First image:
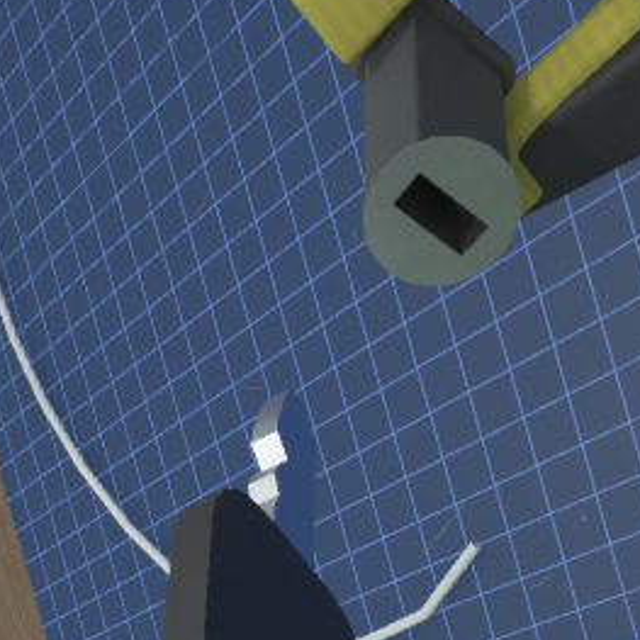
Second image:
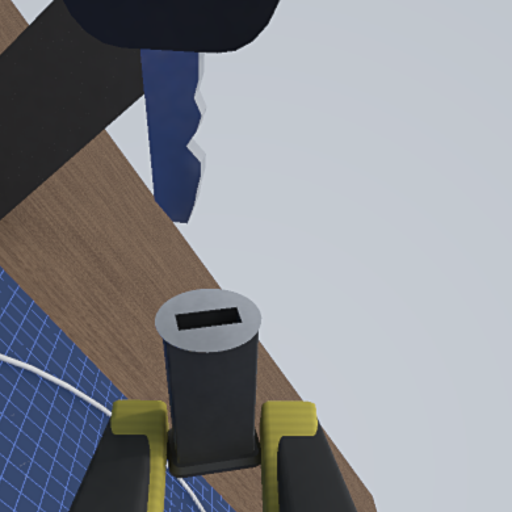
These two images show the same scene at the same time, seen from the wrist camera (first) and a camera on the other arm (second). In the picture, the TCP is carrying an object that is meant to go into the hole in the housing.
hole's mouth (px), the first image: [441, 215]
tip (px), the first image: [284, 401]
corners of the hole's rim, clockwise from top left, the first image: [419, 171], [489, 226], [461, 256], [392, 204]
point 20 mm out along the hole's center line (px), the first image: [450, 373]
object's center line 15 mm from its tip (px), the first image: [281, 509]
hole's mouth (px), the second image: [208, 318]
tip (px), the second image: [182, 218]
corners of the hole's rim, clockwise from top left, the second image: [174, 314], [236, 307], [242, 322], [178, 331]
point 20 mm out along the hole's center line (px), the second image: [202, 148]
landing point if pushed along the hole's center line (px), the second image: [183, 230]
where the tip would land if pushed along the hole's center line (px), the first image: [285, 387]
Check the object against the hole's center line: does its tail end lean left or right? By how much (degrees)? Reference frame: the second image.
0°
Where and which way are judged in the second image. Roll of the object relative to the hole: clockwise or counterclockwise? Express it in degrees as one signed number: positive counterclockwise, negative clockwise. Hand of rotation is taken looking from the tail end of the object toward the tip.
-23
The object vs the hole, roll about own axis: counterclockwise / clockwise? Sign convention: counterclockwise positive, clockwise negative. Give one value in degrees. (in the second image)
-23
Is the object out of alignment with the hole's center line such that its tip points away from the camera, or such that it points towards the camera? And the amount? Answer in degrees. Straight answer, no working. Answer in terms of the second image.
2° away
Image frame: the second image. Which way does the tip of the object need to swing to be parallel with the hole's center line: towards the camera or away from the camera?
towards
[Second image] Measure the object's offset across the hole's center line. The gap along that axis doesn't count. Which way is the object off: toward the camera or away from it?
Away from the camera, 22 mm.
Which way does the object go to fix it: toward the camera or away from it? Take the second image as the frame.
Toward the camera, 22 mm.
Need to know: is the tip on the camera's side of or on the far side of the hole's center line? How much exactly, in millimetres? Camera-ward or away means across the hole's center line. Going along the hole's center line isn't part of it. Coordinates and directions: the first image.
17 mm to the far side
